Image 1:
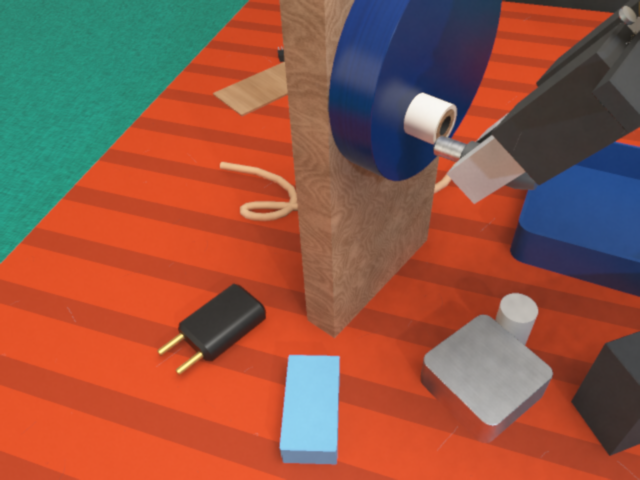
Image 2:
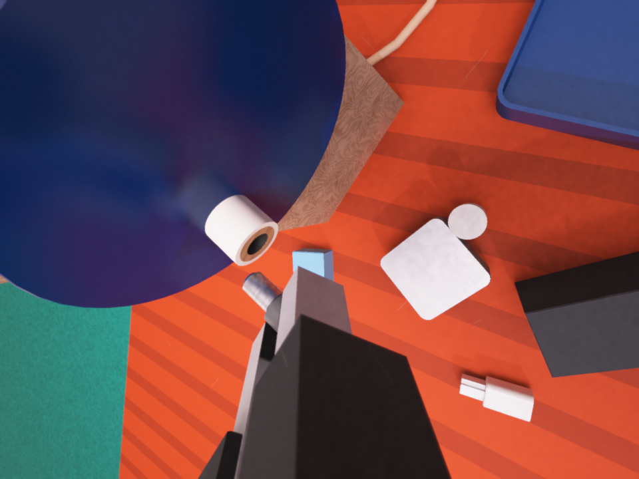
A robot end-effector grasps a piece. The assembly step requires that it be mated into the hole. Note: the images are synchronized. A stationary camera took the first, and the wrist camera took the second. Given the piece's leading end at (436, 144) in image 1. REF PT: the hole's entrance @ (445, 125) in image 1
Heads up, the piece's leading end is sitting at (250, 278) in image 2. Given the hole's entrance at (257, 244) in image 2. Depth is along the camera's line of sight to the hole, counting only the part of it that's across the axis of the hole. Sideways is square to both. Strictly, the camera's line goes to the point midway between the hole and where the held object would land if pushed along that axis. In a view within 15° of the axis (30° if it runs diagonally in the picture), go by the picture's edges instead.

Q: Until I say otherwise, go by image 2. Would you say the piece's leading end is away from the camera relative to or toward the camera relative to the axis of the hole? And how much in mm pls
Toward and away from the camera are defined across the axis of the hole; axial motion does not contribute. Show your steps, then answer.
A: Image 2: tip at (250, 278), hole at (257, 244)
Image 1: tip at (436, 144), hole at (445, 125)
Let g be the gap along the axis, d the offset away from image 2's camera, and s the offset downward in image 2
s ≈ 10.0 mm
In image 2 it looks 6.2 mm out along the axis: 0.91 g + 0.42 d - 0.02 s = 6.2
In image 1 it looks 8.4 mm across the axis (down is positive): 1.0 d + 0.05 s = 8.4
Solving: g = 3.4 mm, d = 7.9 mm
So: Away, 7.9 mm
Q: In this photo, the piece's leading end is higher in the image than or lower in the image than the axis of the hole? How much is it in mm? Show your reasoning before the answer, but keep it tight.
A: Tip at (250, 278), hole at (257, 244)
Gap along the axis ≈ 3.5 mm
Pushed straight in, it lands at (243, 272)
Its miss has a component of 30.2 px down in the image
Scale that way ≈ 3.03 px/mm
Offset = 30.2 / 3.03 = 10.0 mm
So: Lower, 10.0 mm
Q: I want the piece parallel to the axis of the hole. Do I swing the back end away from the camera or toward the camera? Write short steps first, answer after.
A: Tip at (250, 278)
10 mm back along its center line: (269, 297)
If it were straight, that would be at (269, 298)
The difference has a component of 0.5 px toward the camera
At about 0.87 px/mm, that's 0.5 / 0.87 = 0.6 mm
Its back end leans asin(0.6 / 10) = 3° that way, so its tip points away from the camera
So: Away
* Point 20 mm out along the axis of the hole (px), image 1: (487, 142)
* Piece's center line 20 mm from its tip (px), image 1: (480, 160)
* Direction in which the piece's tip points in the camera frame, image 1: [-0.80, -0.39, 0.46]
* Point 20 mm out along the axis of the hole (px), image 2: (301, 284)
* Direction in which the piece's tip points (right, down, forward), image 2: [-0.73, -0.58, 0.35]
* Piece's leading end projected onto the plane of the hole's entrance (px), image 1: (429, 141)
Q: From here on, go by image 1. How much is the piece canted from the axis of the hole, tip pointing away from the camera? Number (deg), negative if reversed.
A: -1
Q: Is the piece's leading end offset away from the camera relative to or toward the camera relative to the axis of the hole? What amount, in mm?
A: Toward, 9.4 mm
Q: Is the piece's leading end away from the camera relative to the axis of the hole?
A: No
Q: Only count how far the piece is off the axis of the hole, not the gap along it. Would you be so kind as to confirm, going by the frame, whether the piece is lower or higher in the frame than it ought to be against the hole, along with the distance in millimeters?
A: Lower, 8.5 mm
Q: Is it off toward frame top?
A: No
